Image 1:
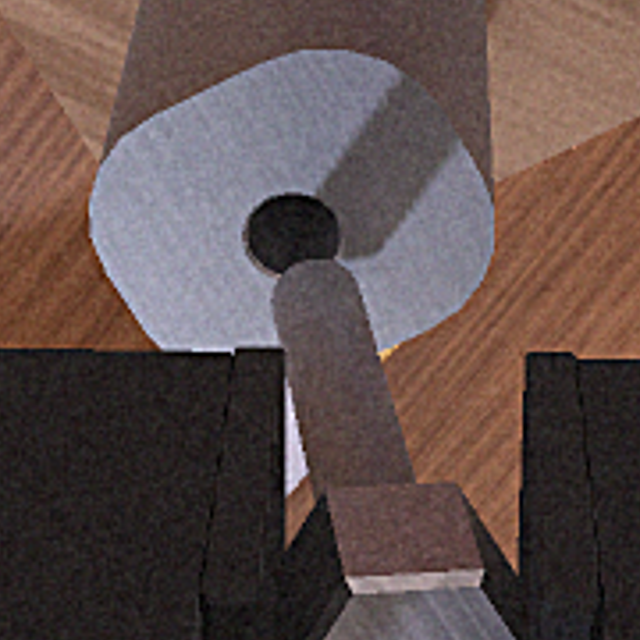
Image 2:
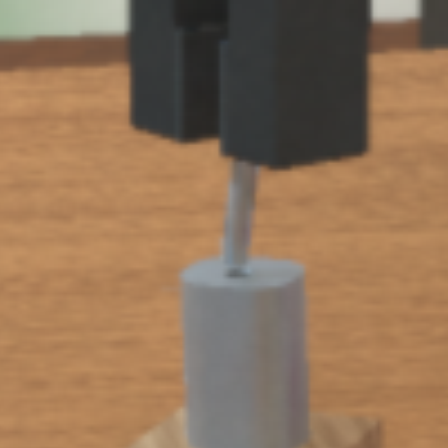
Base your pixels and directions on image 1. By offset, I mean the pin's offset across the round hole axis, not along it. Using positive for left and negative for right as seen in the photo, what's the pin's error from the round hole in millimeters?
-1.5 mm

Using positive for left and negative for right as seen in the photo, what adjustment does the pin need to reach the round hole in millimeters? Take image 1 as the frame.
+1.5 mm

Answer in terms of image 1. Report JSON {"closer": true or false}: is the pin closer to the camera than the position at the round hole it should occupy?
{"closer": false}

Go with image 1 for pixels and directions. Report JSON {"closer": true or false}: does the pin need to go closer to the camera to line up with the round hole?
{"closer": true}

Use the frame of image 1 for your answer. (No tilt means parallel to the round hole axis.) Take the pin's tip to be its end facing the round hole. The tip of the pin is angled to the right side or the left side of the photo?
It is angled to the left side.

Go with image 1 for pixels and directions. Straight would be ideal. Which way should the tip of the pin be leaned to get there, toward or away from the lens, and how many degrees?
Toward the lens, 4.7°

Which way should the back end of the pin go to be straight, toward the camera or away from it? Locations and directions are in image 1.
Away from the camera, by 4.7°.
